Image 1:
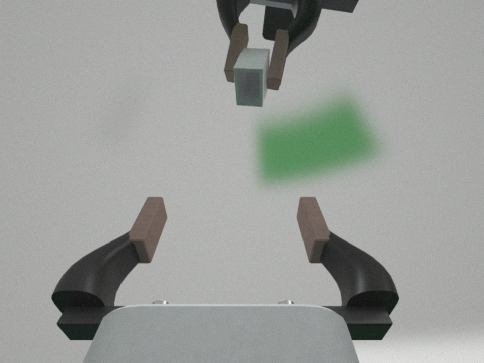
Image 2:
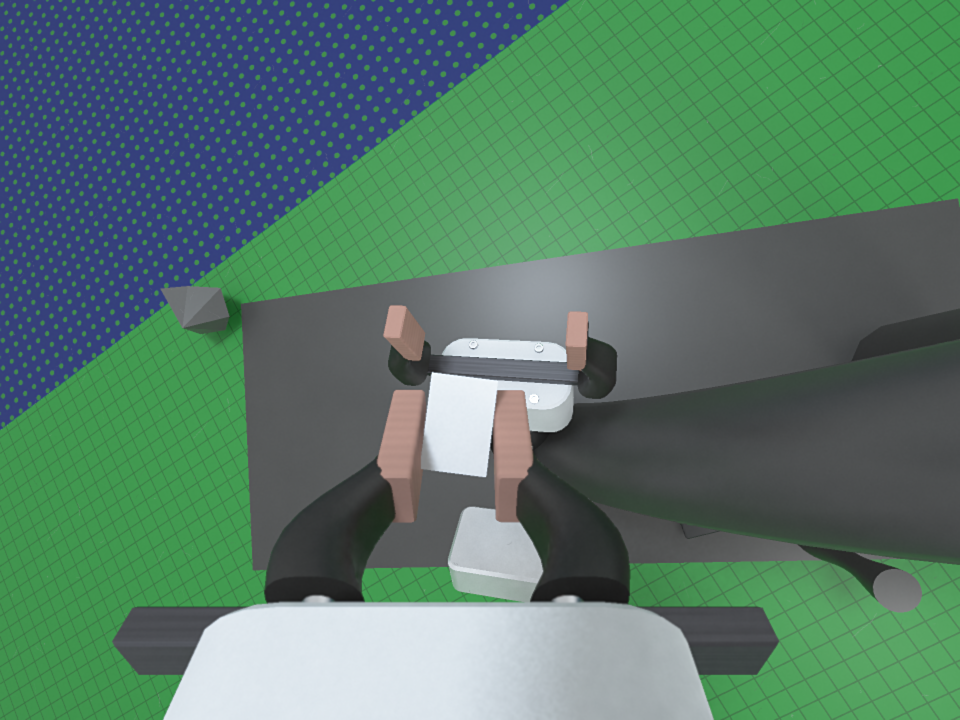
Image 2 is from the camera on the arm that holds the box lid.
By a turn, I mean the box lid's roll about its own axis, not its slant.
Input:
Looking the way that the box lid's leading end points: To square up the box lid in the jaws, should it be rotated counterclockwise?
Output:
Yes

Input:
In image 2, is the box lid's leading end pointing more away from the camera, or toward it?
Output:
Away

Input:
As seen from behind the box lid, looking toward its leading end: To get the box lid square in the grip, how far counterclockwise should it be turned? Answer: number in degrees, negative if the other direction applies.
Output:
7

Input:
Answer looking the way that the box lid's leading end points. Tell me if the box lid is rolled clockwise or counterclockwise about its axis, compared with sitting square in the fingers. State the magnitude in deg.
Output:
7° clockwise

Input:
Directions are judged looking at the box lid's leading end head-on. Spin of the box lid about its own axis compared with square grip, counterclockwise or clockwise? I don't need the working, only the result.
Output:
Counterclockwise
